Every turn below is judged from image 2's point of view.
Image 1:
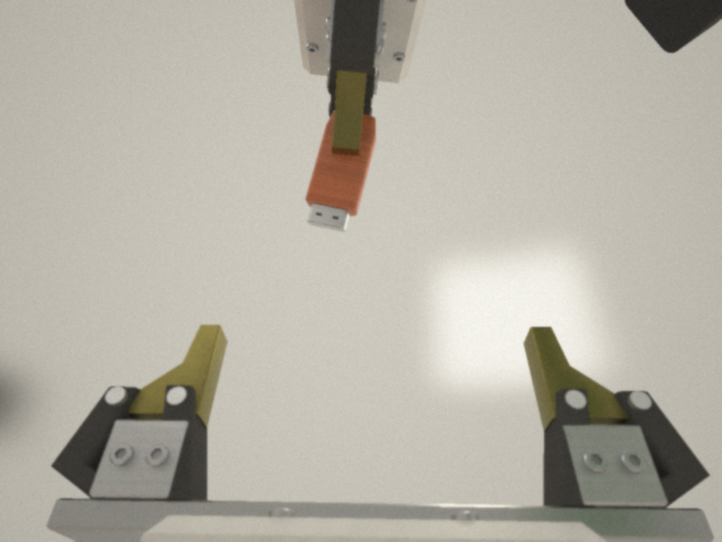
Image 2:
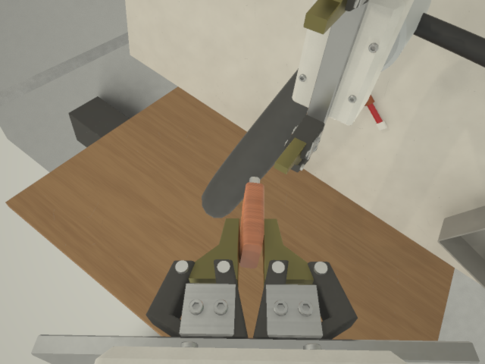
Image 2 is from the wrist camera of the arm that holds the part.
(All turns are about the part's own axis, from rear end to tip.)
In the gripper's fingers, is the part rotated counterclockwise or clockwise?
clockwise
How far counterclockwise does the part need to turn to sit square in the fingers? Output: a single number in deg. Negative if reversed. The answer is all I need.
8.1
